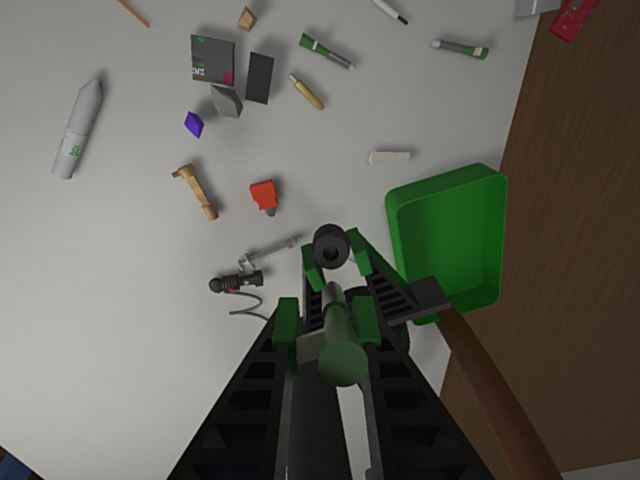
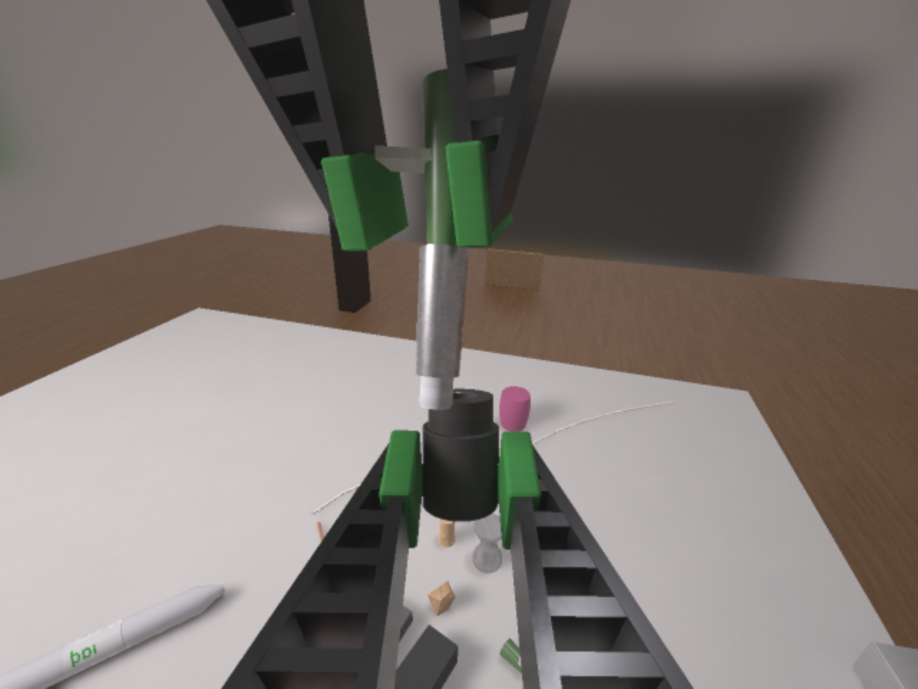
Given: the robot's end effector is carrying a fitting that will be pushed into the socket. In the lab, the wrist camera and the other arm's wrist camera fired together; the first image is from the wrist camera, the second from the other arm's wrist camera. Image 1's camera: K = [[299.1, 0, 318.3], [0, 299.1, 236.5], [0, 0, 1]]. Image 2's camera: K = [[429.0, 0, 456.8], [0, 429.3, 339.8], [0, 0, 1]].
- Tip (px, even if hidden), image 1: (331, 287)
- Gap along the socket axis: 1.0 mm
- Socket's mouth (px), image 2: (460, 395)
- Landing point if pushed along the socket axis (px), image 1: (331, 286)

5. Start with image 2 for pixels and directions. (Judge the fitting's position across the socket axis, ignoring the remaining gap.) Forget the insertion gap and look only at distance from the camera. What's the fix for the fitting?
Move it away from the camera.

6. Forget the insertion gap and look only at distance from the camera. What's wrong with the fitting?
Too close to the camera.
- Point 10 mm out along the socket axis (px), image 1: (331, 259)
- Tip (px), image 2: (435, 406)
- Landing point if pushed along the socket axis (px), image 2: (435, 411)
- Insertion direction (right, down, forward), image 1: [0.02, -0.21, 0.98]

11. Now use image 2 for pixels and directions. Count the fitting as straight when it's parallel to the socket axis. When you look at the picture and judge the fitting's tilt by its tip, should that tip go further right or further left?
The tip should go further right.

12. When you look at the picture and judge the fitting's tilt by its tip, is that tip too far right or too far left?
The tip is too far left.
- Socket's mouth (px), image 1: (331, 253)
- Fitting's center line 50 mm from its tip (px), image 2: (448, 163)
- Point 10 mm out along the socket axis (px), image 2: (461, 354)

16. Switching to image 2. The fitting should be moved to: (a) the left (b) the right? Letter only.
b

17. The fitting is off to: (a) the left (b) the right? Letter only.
a

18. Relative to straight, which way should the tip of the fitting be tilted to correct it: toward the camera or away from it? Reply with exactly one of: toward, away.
away

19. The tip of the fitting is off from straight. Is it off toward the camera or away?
toward
